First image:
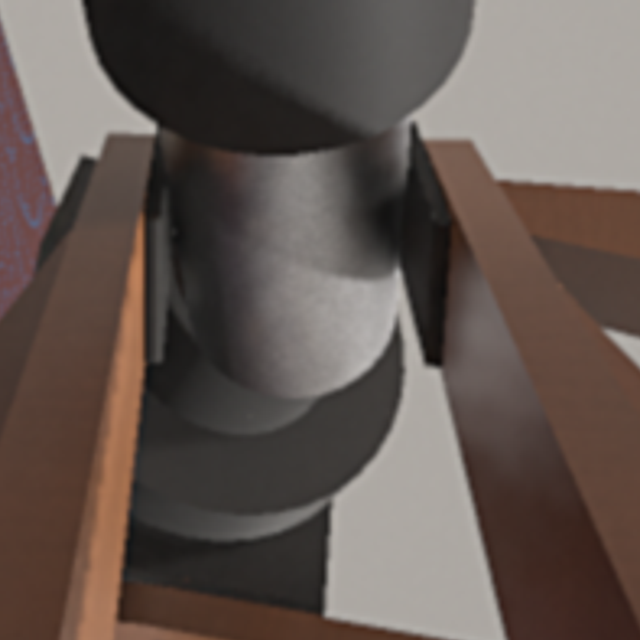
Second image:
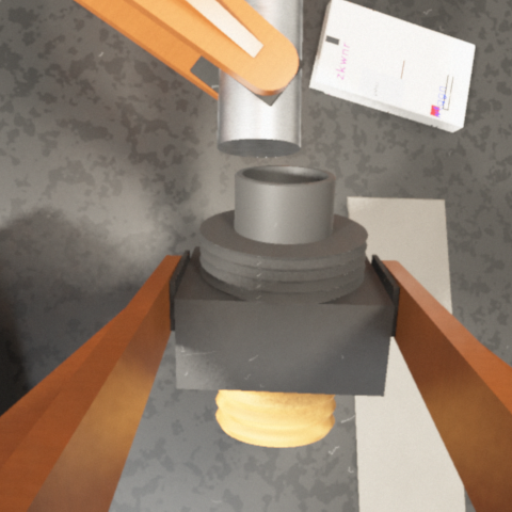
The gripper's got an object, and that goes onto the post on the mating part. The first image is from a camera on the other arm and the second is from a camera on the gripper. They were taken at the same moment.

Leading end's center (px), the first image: [271, 269]
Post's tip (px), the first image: [291, 301]
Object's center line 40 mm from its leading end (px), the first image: [152, 428]
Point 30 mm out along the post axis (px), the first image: [297, 443]
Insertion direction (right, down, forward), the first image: [-0.07, -0.58, -0.81]
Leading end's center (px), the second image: [285, 174]
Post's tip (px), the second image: [258, 148]
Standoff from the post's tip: 5.1 mm
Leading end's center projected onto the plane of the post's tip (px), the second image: [285, 151]
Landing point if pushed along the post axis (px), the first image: [269, 240]
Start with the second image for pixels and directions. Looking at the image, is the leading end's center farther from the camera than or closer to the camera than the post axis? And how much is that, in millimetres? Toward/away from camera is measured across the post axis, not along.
Farther, 2.6 mm
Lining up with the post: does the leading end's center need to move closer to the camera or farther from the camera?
Closer
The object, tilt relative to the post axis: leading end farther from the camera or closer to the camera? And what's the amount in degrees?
Closer, 22 degrees
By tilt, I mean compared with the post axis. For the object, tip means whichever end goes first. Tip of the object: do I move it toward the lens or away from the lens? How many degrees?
Away from the lens, 22°
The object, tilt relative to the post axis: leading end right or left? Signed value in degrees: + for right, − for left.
1
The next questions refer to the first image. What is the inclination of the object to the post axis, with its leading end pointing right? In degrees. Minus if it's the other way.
21
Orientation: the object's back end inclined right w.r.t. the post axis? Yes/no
No
